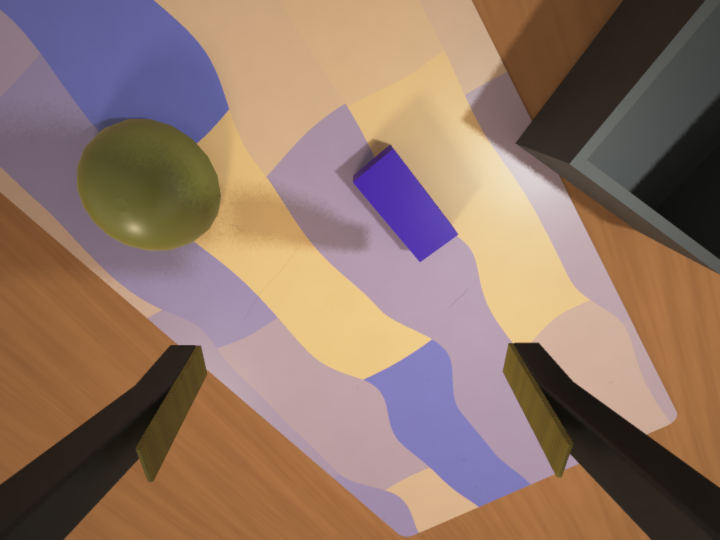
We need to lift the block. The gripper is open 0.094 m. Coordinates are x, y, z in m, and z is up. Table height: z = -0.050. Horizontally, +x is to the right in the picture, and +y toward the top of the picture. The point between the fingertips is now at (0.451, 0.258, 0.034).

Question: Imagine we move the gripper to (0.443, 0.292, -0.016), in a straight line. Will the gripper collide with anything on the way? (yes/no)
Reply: no

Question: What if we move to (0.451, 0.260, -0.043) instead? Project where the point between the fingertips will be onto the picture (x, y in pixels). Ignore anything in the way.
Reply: (355, 253)

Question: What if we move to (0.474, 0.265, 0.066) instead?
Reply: (454, 422)
